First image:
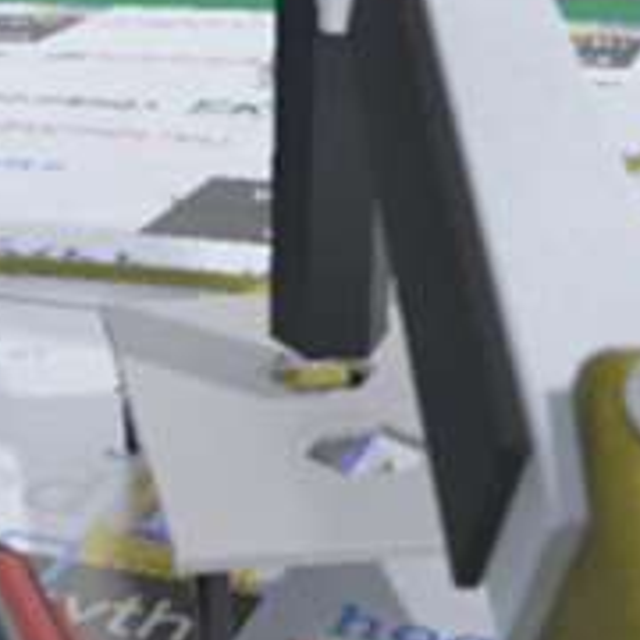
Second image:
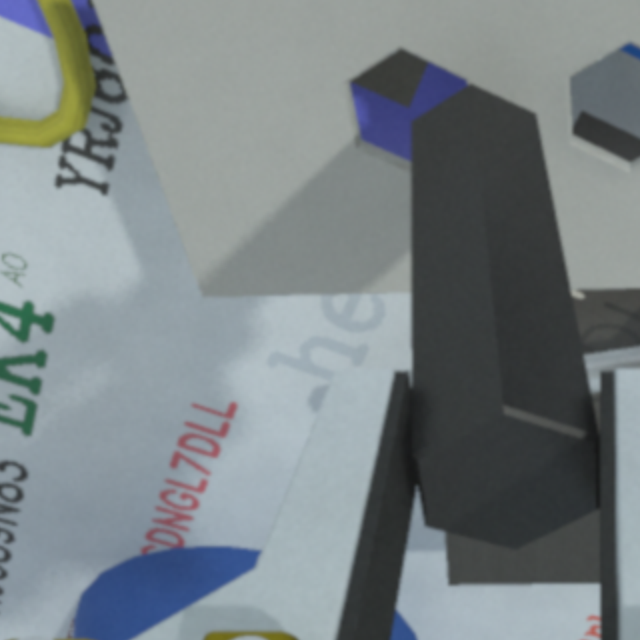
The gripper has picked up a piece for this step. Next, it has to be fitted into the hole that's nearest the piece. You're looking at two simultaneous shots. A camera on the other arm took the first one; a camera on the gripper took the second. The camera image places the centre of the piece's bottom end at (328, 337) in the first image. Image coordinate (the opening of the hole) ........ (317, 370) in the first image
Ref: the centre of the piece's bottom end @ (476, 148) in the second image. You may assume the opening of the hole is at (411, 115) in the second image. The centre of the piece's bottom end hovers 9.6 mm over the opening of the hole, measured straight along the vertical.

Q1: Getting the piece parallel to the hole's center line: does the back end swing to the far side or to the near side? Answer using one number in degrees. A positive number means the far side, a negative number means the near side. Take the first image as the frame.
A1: 7
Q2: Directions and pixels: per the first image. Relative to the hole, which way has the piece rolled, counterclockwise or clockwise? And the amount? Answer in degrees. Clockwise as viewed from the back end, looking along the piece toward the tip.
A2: Clockwise, 1°
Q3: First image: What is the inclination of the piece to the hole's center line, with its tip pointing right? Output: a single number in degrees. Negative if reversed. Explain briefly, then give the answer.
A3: Tip at (328, 337)
50 mm back along its center line: (335, 47)
If it were straight, that would be at (319, 36)
The difference has a component of 16.0 px right
At about 6.43 px/mm, that's 16.0 / 6.43 = 2.5 mm
Its back end leans asin(2.5 / 50) = 3° that way, so its tip points left
Answer: -3
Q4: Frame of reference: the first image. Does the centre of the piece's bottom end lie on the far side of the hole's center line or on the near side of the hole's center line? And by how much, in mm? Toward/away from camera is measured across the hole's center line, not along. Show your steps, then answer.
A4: The first image: tip at (328, 337), hole at (317, 370)
The second image: tip at (476, 148), hole at (411, 115)
Let g be the gap along the axis, d the offset away from the first image's camera, and s the offset to the right in the first image
s ≈ 1.9 mm
In the first image it looks 5.2 mm out along the axis: 0.93 g + 0.36 d = 5.2
In the second image it looks 9.7 mm across the axis (right is positive): -0.98 d - 0.17 s = 9.7
Solving: g = 9.6 mm, d = -10.2 mm
Answer: Near side, 10.2 mm
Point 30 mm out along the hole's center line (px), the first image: (312, 198)
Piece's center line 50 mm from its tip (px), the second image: (499, 381)
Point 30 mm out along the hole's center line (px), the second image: (380, 232)
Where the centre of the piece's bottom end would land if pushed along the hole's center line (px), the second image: (482, 114)
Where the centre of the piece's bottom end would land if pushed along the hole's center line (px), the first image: (329, 393)
